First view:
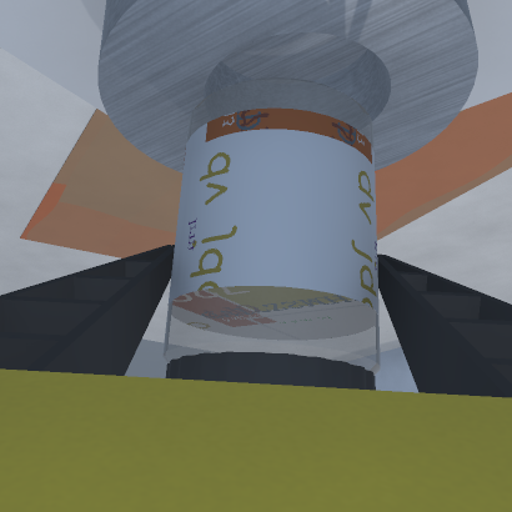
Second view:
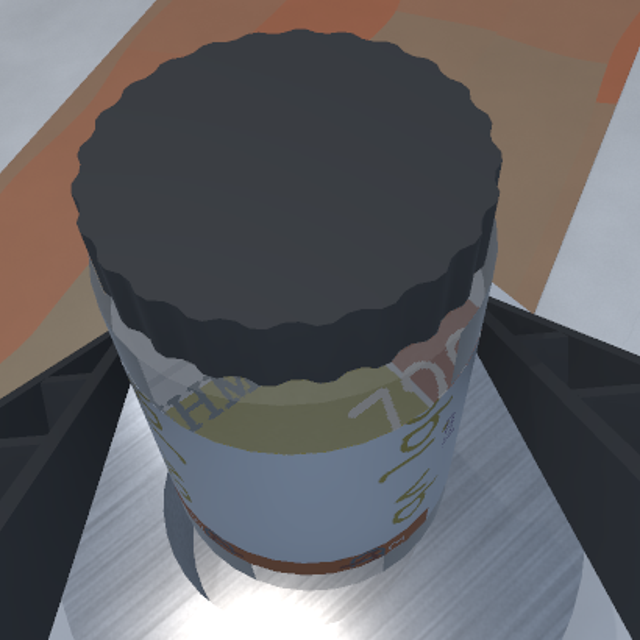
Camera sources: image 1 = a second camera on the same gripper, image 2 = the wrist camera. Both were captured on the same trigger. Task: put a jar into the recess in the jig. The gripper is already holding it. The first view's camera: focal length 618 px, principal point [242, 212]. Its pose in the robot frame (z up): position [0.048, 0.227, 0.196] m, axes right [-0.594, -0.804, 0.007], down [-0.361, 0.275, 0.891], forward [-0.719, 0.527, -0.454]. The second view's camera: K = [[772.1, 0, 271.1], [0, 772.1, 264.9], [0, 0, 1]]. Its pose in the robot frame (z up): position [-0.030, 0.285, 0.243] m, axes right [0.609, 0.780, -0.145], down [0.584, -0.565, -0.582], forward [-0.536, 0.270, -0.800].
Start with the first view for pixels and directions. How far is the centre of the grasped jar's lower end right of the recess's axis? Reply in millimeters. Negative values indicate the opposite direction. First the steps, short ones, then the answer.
Leading end at [280, 128], recess at [296, 98]
Gap along the axis ≈ 9.4 mm
Pushed straight in, it lands at [279, 105]
Its miss has a component of 17.6 px left
Scale that way ≈ 3.11 px/mm
Offset = 17.6 / 3.11 = 5.7 mm
Answer: -5.7
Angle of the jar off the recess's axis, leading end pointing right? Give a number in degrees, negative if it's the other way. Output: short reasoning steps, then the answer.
Leading end at [280, 128]
50 mm back along its center line: [273, 279]
If it were straight, that would be at [286, 276]
The difference has a component of 12.8 px left
At about 3.53 px/mm, that's 12.8 / 3.53 = 3.6 mm
Its rear end leans asin(3.6 / 50) = 4° that way, so its leading end points right
Answer: 4
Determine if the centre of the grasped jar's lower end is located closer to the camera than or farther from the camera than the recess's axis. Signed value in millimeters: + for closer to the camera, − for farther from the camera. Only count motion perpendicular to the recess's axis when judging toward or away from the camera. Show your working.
The first view: leading end at [280, 128], recess at [296, 98]
The second view: leading end at [310, 454], recess at [292, 486]
Let g be the gap along the axis, d the offset away from the first view's camera, and s the offset to the right in the first view
s ≈ -5.6 mm
In the first view it looks 9.1 mm out along the axis: 0.8 g + 0.6 d + 0.01 s = 9.1
In the second view it looks 5.0 mm out along the axis: 0.36 g + 0.92 d + 0.18 s = 5.0
Solving: g = 9.3 mm, d = 2.9 mm
Answer: -2.9
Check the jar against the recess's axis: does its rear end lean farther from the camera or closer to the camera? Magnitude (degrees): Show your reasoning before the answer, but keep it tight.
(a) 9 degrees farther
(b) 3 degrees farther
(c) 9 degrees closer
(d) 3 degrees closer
If it were straight, the jar would be seen about 55° from end-on
It's seen about 58° from end-on
Its rear end leans 58 - 55 = 3° farther from the camera, so its leading end points closer to the camera
Answer: b
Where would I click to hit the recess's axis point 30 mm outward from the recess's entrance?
[301, 179]
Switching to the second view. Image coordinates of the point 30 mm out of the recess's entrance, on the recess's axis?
[272, 432]
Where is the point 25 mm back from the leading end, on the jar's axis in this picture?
[305, 397]
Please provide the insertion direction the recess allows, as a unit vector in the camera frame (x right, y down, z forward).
[0.15, 0.58, 0.80]
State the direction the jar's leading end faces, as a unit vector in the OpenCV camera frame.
[0.08, 0.63, 0.77]
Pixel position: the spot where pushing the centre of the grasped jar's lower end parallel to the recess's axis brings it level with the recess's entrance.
[314, 470]
